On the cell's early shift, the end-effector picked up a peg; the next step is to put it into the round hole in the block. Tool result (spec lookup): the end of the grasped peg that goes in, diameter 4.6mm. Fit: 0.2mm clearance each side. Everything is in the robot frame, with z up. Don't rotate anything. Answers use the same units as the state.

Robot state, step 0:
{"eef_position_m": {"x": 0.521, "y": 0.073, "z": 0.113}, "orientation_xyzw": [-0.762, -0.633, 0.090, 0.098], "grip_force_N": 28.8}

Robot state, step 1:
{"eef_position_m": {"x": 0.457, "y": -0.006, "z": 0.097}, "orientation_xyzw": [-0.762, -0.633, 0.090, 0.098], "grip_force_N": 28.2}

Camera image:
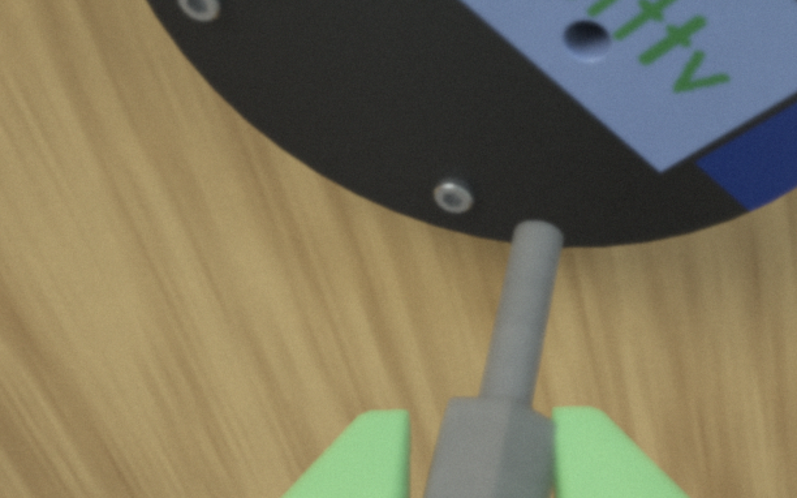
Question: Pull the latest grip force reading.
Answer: 28.2 N

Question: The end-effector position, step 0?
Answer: {"x": 0.521, "y": 0.073, "z": 0.113}
